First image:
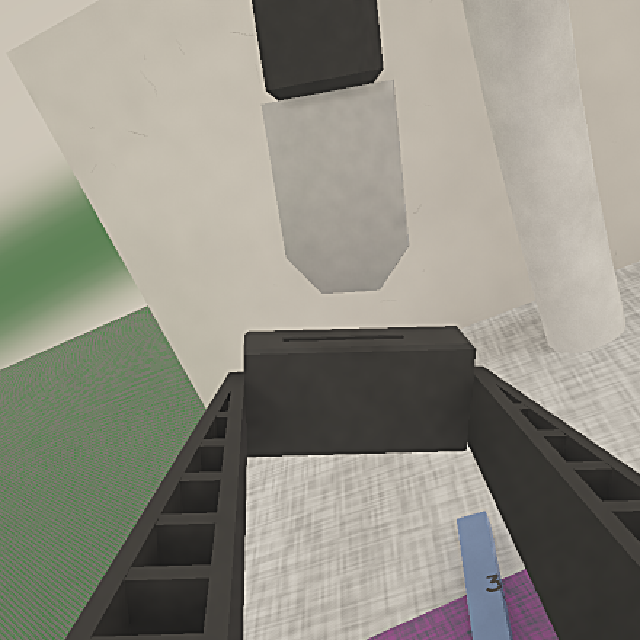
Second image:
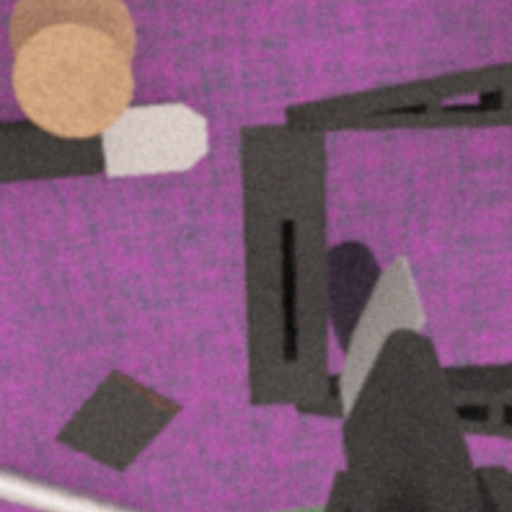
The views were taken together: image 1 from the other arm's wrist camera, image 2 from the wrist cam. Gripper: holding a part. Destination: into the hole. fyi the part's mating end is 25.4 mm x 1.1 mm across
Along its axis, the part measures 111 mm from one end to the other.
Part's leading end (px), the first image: [350, 291]
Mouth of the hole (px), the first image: [343, 337]
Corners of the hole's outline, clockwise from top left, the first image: [283, 337], [401, 334], [403, 338], [283, 341]
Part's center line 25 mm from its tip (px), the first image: [334, 161]
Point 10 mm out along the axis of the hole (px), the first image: [343, 294]
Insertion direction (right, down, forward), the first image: [0.02, 0.90, 0.43]
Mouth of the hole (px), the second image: [289, 292]
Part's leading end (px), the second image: [368, 305]
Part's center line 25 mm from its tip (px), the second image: [380, 358]
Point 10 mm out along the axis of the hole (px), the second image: [291, 303]
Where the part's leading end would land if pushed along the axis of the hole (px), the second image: [361, 290]
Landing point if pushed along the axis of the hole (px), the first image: [349, 357]
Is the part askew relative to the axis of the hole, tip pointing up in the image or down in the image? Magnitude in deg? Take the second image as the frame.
8 degrees up
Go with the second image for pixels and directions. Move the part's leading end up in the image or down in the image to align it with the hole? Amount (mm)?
0 mm
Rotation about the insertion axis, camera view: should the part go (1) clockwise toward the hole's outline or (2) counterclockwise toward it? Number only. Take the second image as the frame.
2
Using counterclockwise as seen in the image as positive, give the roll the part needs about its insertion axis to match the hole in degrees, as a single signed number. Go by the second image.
24
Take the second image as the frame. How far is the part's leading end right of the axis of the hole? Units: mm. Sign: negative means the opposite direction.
14
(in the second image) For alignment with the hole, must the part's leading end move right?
No
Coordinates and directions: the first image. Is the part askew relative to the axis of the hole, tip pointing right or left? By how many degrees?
8 degrees right
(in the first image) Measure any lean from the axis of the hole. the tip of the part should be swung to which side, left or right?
left
